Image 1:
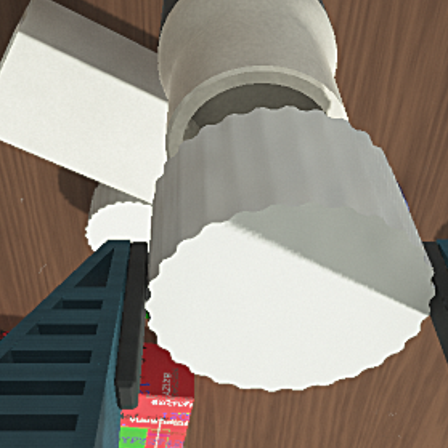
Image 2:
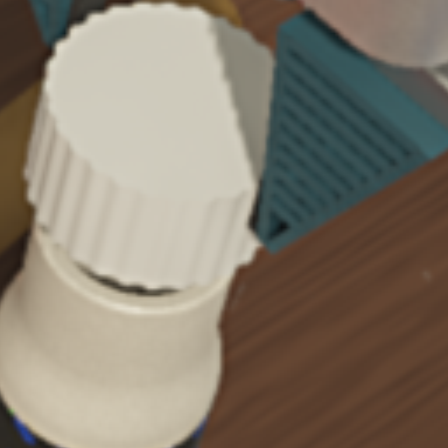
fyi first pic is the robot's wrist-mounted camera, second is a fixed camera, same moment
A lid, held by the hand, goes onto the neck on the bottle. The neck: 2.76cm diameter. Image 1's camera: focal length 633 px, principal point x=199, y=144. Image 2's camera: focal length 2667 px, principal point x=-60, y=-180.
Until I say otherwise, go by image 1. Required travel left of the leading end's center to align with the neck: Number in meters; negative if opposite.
+0.0010
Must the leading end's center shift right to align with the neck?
No
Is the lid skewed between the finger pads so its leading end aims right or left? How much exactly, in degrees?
1° left
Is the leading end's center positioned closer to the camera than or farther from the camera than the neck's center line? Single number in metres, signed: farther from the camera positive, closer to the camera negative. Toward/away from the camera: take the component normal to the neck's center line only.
+0.0019
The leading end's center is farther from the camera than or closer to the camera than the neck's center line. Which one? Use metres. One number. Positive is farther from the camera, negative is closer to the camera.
+0.0019
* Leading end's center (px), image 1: x=272, y=206
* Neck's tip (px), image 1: x=257, y=148
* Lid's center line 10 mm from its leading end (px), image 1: x=281, y=260
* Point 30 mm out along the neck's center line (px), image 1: x=277, y=309
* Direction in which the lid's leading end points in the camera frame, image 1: [-0.01, -0.60, 0.80]
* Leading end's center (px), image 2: x=149, y=187
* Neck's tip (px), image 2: x=137, y=227
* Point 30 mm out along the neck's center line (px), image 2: x=177, y=76
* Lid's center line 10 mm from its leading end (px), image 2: x=162, y=137
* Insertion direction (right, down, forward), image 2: [-0.12, 0.73, 0.67]
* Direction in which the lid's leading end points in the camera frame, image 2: [-0.12, 0.72, 0.68]
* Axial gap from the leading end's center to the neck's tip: 0.0110 m
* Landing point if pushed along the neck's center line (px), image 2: x=135, y=240
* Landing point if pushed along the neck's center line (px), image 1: x=265, y=157
